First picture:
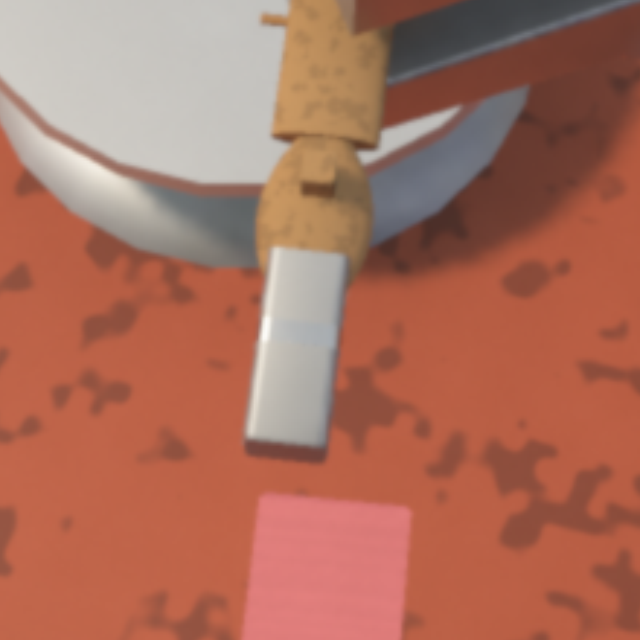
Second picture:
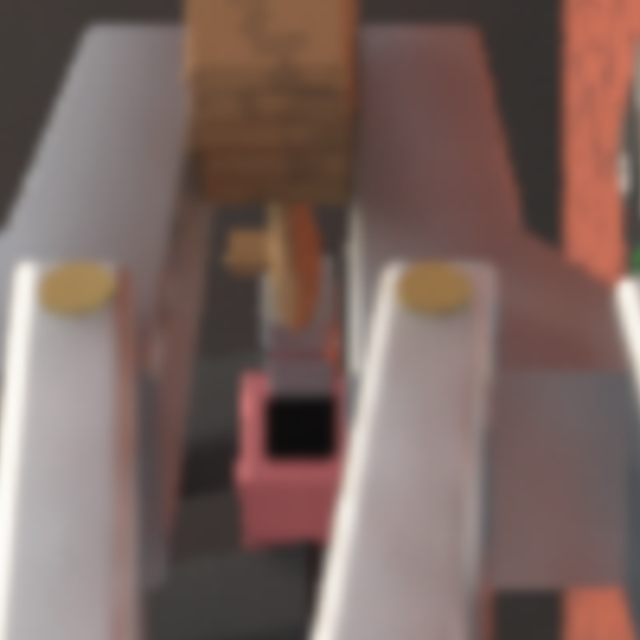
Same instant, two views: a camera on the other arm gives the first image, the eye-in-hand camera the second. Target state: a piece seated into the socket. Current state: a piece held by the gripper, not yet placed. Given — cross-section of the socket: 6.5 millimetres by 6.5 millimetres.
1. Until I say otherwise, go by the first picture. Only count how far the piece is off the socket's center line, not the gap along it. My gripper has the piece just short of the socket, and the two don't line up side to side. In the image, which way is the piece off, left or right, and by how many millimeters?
Left, 4 mm
